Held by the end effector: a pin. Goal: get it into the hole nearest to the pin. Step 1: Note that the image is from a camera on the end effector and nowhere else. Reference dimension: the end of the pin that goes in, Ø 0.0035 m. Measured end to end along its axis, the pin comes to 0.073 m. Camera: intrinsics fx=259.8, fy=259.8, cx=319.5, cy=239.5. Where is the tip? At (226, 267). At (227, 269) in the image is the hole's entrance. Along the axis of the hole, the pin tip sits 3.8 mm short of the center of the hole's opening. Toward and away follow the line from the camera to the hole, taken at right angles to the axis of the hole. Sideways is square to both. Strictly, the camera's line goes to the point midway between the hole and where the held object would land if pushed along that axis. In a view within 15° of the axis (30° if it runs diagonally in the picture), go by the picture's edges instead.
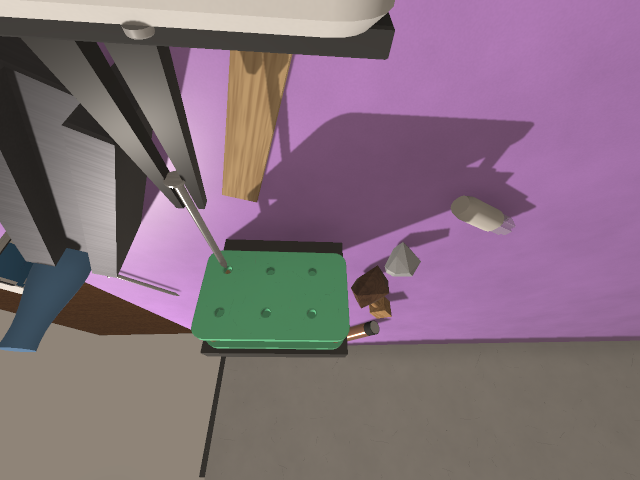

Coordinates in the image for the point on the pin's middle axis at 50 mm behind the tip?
(196, 216)
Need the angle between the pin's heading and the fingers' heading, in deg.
0°
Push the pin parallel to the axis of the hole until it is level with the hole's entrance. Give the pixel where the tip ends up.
(227, 270)
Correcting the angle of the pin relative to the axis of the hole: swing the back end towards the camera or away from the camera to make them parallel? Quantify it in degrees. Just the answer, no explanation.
0°
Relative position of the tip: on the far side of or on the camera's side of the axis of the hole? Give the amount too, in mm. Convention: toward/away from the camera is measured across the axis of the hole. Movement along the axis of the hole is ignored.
camera's side, 0.7 mm
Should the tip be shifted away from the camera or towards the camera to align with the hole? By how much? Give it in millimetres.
away, 0.7 mm
